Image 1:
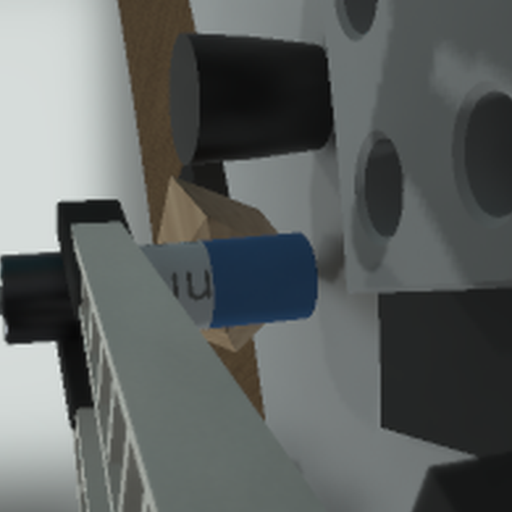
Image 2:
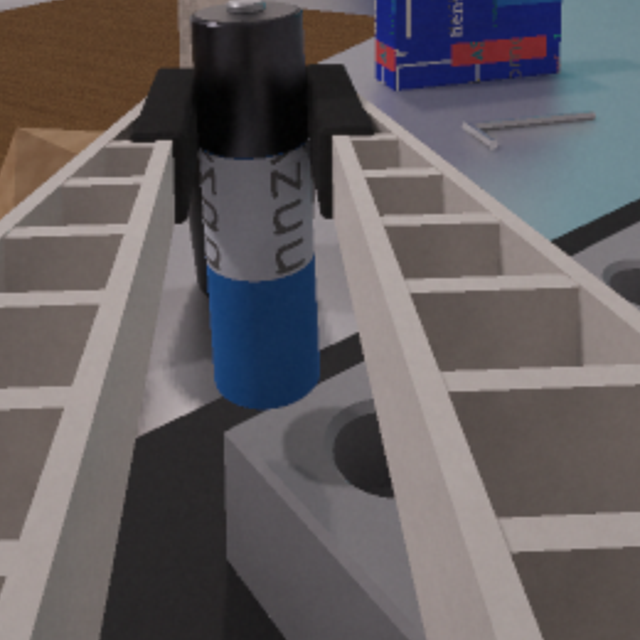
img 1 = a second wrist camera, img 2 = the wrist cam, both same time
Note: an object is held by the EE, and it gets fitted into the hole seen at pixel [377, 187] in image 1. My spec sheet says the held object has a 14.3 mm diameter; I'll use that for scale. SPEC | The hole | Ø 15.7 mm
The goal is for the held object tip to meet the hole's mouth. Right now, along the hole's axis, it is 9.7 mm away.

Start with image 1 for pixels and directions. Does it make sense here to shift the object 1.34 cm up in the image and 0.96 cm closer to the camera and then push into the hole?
Yes. It's already straight, so go ahead.

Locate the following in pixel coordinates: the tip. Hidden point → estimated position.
(304, 275)

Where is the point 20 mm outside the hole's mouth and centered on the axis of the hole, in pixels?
(261, 192)

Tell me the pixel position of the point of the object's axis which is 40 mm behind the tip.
(64, 295)

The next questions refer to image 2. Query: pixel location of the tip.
(267, 374)

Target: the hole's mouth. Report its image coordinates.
(390, 444)

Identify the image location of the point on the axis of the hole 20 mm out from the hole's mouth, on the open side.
(391, 305)

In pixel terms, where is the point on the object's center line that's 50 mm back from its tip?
(245, 10)

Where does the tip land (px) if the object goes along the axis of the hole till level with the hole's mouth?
(268, 440)

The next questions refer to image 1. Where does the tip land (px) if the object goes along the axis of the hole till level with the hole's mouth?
(357, 272)
